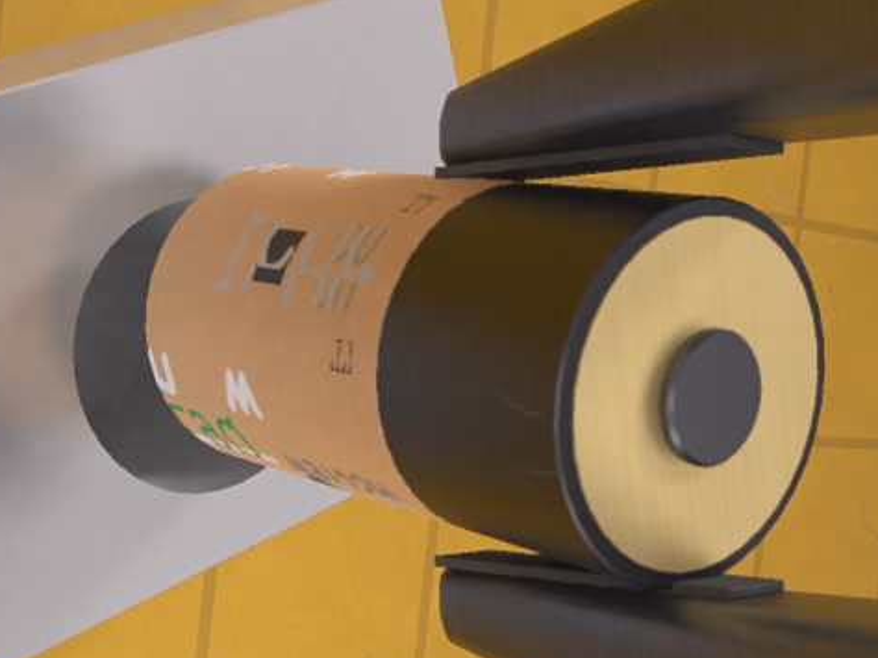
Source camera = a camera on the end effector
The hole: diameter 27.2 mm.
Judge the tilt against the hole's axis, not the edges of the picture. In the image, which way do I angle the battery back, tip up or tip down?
Tip down
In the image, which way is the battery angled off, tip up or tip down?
Tip up
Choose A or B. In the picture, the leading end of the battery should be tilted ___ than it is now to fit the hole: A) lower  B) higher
A
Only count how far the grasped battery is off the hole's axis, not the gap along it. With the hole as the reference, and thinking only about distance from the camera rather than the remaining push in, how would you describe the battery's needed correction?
Closer to the camera
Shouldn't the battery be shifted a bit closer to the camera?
Yes
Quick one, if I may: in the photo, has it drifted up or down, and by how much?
Up, 3.9 mm
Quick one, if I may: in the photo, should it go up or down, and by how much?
Down, 3.9 mm
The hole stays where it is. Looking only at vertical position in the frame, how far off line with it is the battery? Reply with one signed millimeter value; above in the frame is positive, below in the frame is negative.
+3.9 mm
